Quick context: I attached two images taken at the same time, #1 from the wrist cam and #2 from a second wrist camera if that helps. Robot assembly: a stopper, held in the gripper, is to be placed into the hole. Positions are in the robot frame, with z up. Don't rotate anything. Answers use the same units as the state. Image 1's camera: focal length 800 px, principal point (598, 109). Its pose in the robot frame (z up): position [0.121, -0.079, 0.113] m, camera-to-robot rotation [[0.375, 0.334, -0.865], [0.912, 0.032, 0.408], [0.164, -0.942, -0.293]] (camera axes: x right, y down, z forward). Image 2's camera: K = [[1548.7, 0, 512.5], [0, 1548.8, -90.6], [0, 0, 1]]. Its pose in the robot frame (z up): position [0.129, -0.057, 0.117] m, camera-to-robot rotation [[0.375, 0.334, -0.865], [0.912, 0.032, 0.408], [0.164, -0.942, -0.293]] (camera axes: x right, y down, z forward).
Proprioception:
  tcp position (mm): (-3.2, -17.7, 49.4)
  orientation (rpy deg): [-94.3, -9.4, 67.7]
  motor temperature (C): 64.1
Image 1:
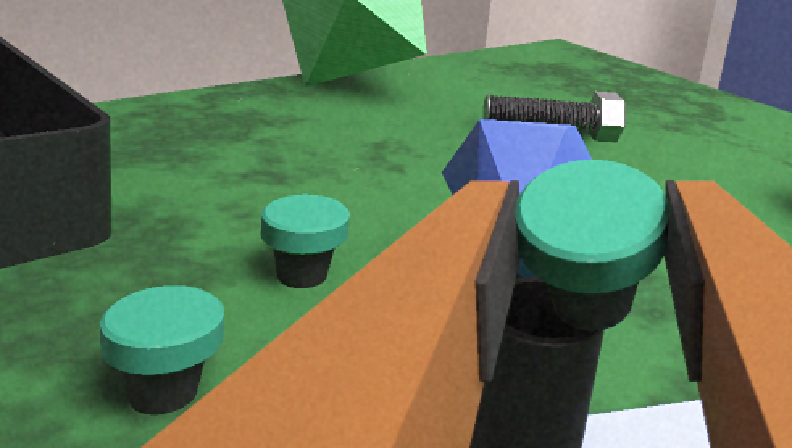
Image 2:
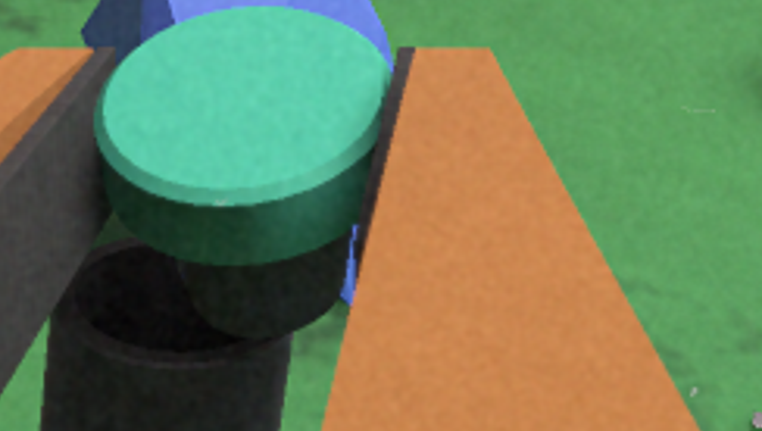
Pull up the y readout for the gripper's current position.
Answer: -17.7 mm
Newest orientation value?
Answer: [-94.3, -9.4, 67.7]
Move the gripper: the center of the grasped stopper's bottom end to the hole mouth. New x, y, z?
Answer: (-6.3, -26.0, 46.1)
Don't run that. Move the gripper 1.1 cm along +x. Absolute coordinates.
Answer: (7.8, -17.7, 49.4)
